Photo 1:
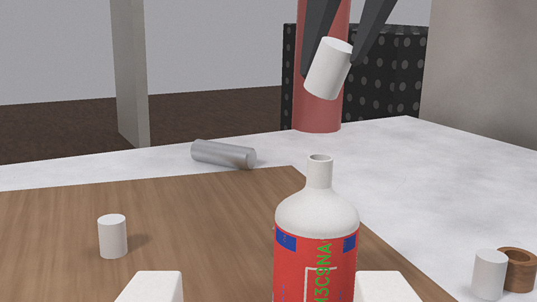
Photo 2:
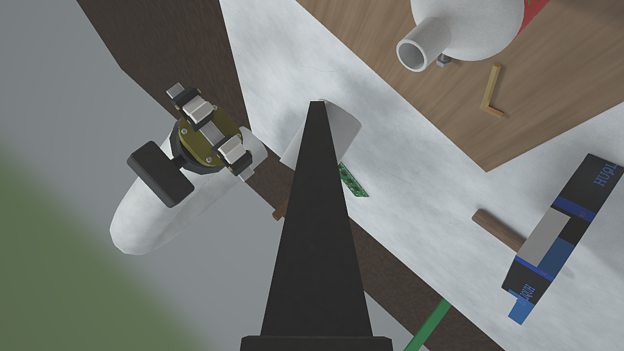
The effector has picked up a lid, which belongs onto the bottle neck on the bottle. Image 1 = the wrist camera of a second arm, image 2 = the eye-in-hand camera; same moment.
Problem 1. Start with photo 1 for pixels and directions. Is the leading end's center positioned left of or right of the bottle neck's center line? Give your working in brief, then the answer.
Leading end at (320, 91), bottle neck at (320, 157)
Gap along the axis ≈ 38.6 mm
Pushed straight on, it lands at (316, 158)
Its miss has a component of 3.7 px left
Scale that way ≈ 1.77 px/mm
Offset = 3.7 / 1.77 = 2.1 mm
Answer: left

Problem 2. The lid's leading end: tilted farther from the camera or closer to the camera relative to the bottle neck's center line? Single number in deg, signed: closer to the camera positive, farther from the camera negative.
-12

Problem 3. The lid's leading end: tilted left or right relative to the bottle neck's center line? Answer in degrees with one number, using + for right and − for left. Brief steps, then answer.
Leading end at (320, 91)
20 mm back along its center line: (334, 57)
If it were straight, that would be at (322, 53)
The difference has a component of 12.2 px right
At about 1.91 px/mm, that's 12.2 / 1.91 = 6.4 mm
Its rear end leans asin(6.4 / 20) = 19° that way, so its leading end points left
Answer: -19

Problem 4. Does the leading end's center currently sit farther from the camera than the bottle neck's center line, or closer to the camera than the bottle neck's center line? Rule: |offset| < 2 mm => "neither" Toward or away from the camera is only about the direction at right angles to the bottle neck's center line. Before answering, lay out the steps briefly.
Photo 1: leading end at (320, 91), bottle neck at (320, 157)
Photo 2: leading end at (340, 112), bottle neck at (411, 56)
Let g be the gap along the axis, d the offset away from photo 1's camera, and s the offset to the right in photo 1
s ≈ -2.1 mm
In photo 1 it looks 35.9 mm out along the axis: 0.96 g + 0.3 d = 35.9
In photo 2 it looks 31.5 mm out along the axis: 0.77 g - 0.6 d + 0.19 s = 31.5
Solving: g = 38.5 mm, d = -3.7 mm
Answer: closer
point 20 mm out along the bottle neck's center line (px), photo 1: (322, 123)
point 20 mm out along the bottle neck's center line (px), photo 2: (379, 86)
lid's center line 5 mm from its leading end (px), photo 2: (333, 124)
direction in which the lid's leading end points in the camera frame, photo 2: [0.53, -0.85, 0.01]
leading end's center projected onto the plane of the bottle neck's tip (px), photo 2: (403, 53)
